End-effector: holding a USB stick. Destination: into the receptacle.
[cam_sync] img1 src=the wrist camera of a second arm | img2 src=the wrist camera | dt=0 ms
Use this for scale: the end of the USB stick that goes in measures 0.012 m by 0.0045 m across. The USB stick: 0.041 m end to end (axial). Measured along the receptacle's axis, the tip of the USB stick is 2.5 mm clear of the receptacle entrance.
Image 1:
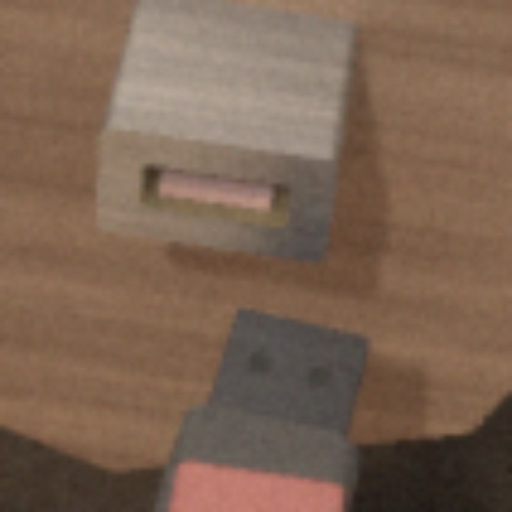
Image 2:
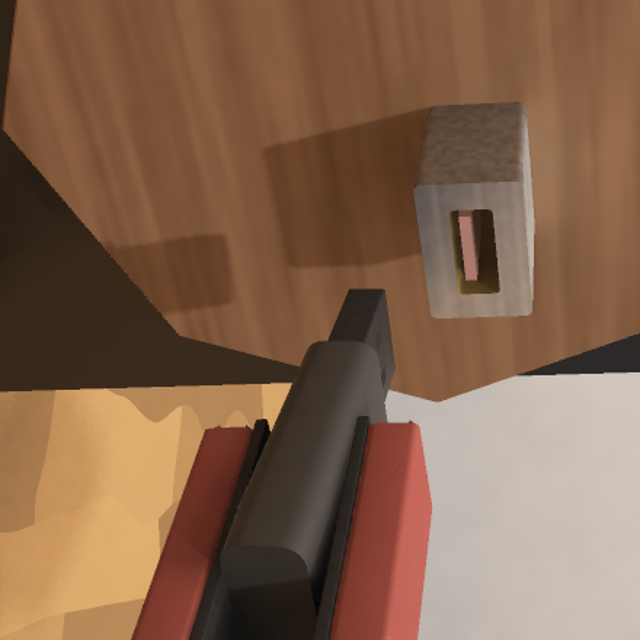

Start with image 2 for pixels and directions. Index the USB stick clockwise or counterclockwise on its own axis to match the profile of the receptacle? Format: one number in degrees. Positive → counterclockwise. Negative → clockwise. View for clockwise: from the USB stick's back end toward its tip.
0
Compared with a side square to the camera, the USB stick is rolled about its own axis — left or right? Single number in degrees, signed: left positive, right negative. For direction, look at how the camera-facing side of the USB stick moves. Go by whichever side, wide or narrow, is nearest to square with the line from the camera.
23
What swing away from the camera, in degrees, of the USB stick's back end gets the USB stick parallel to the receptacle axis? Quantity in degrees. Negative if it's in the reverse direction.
5
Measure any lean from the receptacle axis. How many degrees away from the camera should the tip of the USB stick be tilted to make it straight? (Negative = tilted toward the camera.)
-5°
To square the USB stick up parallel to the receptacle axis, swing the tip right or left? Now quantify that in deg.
left, 5 degrees
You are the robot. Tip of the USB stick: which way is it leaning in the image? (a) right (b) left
a
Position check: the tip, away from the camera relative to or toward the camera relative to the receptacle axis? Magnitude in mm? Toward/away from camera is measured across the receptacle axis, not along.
away, 11.9 mm
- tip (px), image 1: [302, 335]
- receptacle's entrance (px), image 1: [214, 196]
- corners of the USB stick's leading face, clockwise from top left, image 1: [238, 304], [371, 335], [366, 366], [235, 335]
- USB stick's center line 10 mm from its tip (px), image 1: [276, 425]
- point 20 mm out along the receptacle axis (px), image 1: [179, 373]
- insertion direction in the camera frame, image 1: [0.10, -0.69, 0.72]
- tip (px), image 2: [372, 328]
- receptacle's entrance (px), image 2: [475, 252]
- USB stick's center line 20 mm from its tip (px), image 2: [331, 443]
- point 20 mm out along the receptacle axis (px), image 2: [463, 373]
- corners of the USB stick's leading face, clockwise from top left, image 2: [348, 287], [385, 287], [396, 368], [360, 368]
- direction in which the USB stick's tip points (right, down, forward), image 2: [0.10, -0.43, 0.90]
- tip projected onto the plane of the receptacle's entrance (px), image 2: [375, 315]
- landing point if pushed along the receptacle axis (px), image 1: [306, 314]
